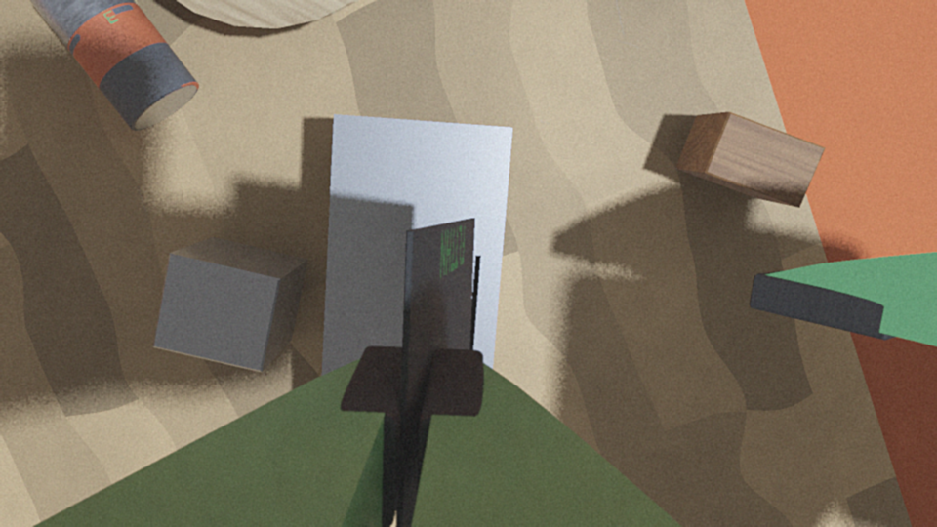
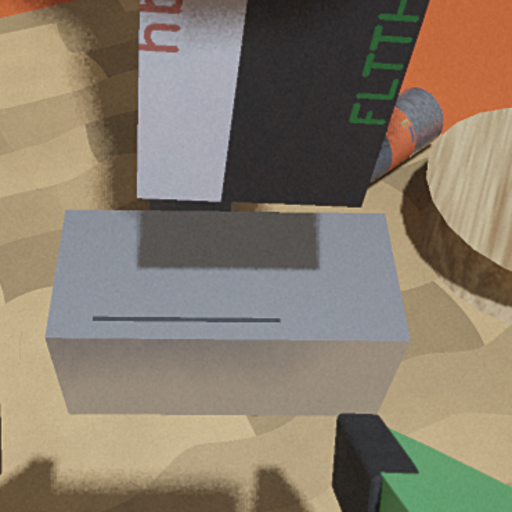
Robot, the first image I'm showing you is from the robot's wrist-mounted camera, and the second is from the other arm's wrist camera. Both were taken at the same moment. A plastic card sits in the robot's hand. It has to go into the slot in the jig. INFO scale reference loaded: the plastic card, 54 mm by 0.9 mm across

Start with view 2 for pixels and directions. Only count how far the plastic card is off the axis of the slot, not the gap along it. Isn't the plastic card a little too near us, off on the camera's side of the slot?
No
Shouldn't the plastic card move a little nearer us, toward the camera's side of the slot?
Yes
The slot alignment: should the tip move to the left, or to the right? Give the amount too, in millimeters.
Left, 16 mm
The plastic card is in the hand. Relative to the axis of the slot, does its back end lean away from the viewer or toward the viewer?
Away
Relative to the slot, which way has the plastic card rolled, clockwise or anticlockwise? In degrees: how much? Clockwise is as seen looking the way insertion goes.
Anticlockwise, 2.1°
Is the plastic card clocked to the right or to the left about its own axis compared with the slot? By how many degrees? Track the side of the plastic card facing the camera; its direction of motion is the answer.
Right, 2.1°
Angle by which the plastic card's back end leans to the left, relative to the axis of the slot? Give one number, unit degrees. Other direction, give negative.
-4.0
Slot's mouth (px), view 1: (471, 346)
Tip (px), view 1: (468, 332)
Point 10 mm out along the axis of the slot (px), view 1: (470, 355)
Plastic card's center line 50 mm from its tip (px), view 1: (439, 379)
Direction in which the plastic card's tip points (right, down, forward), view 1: [0.10, -0.08, 0.99]
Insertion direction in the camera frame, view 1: [0.01, -0.16, 0.99]
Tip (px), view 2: (250, 202)
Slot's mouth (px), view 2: (186, 319)
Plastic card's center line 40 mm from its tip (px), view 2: (278, 41)
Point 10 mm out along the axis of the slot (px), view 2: (186, 298)
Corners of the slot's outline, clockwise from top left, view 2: (95, 316), (277, 318), (277, 322), (94, 321)
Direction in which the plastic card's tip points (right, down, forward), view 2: [-0.09, 0.64, 0.76]
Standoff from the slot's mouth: 46 mm
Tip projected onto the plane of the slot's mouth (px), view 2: (240, 316)
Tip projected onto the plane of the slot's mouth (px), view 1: (470, 294)
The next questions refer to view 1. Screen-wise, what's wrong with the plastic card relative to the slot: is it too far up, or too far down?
It's too far up on the screen.
